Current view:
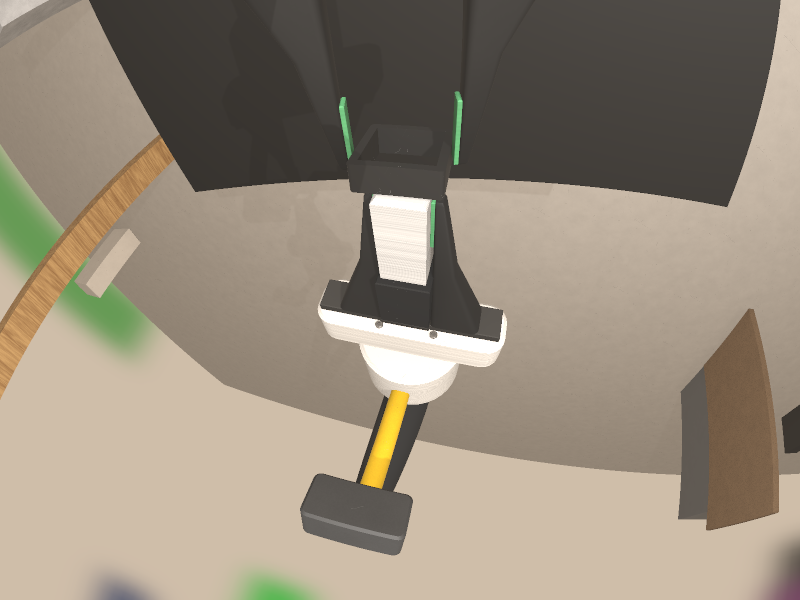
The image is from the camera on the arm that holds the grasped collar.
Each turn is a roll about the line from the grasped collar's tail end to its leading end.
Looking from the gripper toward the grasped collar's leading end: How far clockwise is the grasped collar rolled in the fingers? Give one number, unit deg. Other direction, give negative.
13
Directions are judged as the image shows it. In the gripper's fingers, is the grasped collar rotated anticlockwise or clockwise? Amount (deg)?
Clockwise, 13 deg
